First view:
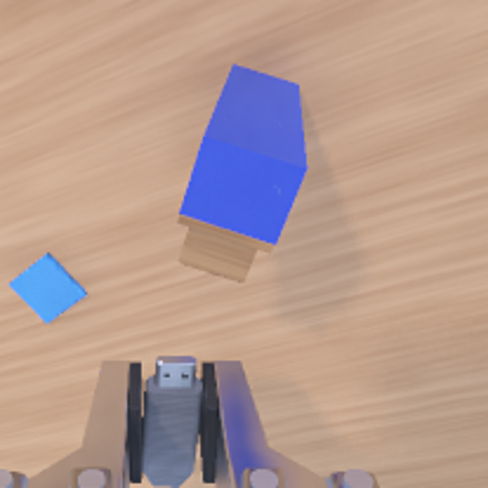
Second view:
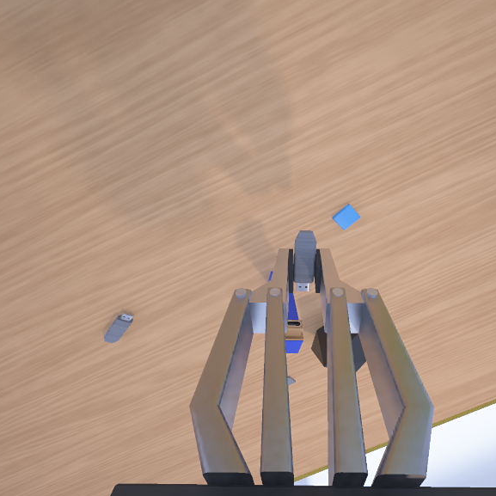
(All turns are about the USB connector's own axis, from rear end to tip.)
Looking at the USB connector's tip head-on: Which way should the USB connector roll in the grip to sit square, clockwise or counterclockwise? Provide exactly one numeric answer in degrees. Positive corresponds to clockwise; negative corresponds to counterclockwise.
-0.2
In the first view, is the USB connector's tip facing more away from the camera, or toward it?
toward
